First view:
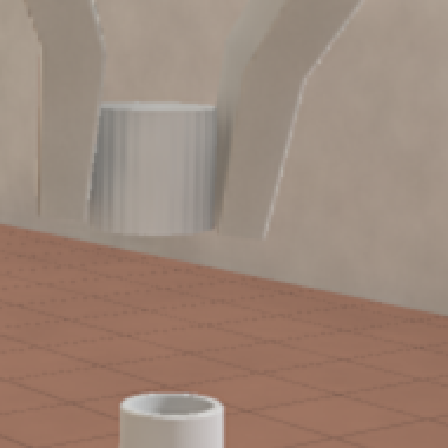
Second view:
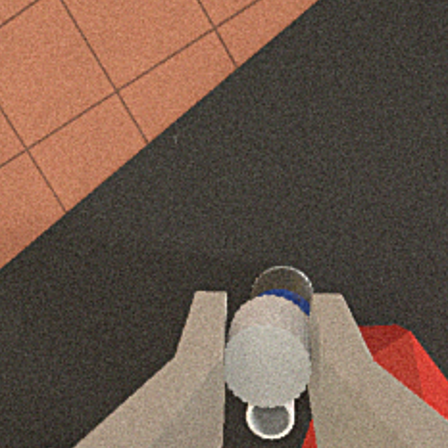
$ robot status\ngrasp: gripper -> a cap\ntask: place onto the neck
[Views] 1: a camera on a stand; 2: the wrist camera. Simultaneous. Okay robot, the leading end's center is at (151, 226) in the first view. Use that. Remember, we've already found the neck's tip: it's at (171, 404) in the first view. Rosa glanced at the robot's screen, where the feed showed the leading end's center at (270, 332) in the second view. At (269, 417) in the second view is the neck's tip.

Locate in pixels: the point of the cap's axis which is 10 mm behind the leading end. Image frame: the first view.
(152, 156)
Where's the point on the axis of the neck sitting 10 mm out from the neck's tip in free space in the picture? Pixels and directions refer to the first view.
(173, 326)
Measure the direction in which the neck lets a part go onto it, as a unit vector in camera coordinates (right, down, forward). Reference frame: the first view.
[-0.02, 0.99, 0.16]
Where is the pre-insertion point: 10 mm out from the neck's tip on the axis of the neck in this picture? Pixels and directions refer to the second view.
(267, 438)
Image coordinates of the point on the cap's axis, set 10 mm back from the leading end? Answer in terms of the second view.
(267, 351)
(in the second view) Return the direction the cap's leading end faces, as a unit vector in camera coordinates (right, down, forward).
[0.13, -0.21, 0.97]
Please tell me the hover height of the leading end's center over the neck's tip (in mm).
18.4
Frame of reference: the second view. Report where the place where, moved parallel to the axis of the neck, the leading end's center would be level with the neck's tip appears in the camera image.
(274, 305)
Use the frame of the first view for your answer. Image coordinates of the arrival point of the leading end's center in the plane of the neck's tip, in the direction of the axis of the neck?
(149, 352)
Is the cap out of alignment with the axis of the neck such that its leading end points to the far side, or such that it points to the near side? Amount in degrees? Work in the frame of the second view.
1° to the near side
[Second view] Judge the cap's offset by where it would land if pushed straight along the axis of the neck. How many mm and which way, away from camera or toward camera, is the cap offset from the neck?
32.1 mm toward the camera.
